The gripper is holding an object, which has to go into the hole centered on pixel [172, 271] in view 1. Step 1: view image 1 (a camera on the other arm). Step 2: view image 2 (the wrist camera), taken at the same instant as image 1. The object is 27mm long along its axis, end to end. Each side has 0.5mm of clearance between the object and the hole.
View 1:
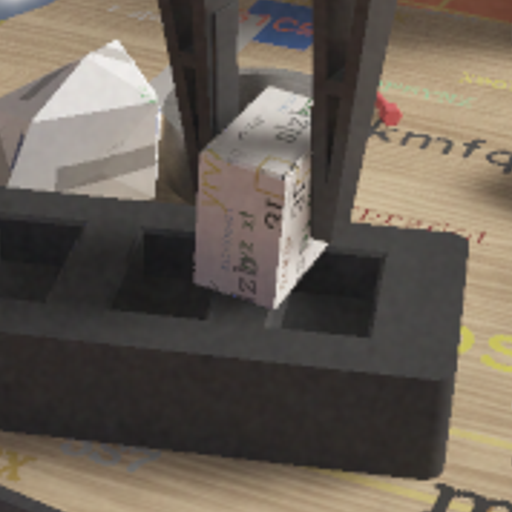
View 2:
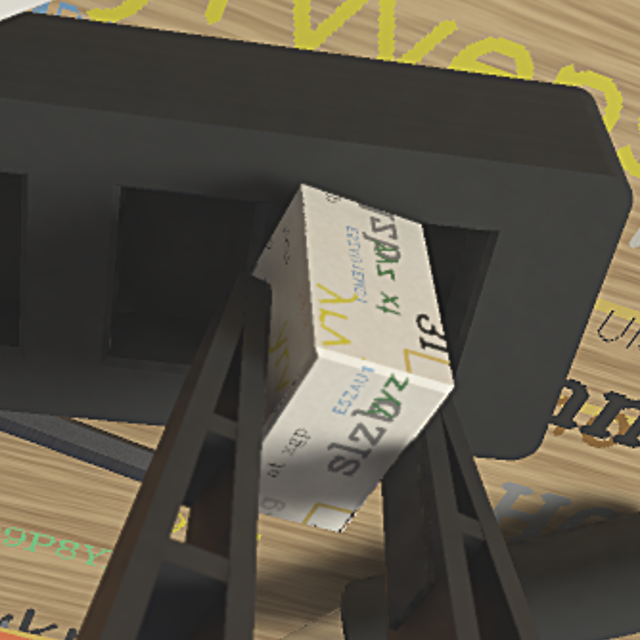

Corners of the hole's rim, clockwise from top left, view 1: (142, 229), (230, 238), (203, 317), (108, 306)

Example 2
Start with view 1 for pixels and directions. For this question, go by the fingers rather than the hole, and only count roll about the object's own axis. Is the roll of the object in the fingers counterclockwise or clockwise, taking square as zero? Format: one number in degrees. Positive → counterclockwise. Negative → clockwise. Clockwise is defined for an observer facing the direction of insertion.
3
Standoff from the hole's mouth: 0.11 cm

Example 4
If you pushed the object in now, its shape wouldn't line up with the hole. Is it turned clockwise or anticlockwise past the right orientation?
It's turned clockwise past it.

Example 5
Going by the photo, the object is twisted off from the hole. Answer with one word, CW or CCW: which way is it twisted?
CW

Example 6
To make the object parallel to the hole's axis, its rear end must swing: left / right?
Left

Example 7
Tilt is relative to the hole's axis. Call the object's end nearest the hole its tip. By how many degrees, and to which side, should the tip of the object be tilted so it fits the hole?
3° to the right
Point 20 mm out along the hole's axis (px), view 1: (170, 170)
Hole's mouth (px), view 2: (180, 287)

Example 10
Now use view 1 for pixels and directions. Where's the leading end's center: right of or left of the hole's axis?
Right

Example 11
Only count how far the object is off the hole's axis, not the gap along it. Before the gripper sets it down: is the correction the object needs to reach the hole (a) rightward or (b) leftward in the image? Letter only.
b
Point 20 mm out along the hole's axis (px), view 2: (167, 402)
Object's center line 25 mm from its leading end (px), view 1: (275, 138)
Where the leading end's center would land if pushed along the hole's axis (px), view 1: (265, 266)
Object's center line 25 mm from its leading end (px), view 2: (329, 437)

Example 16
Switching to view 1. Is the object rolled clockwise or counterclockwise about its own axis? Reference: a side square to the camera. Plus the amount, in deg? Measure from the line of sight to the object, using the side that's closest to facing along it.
Clockwise, 22°
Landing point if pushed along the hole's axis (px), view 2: (314, 272)
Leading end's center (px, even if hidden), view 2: (314, 278)
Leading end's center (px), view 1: (265, 261)
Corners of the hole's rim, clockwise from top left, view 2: (120, 190), (261, 207), (234, 374), (107, 361)
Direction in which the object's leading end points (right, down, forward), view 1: [-0.08, 0.74, 0.67]

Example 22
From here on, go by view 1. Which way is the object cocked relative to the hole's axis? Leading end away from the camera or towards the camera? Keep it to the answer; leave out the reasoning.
Away

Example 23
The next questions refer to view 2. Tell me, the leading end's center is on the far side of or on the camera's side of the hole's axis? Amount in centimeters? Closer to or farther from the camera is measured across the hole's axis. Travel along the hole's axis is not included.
Camera's side, 0.33 cm

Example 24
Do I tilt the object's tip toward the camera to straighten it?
No.
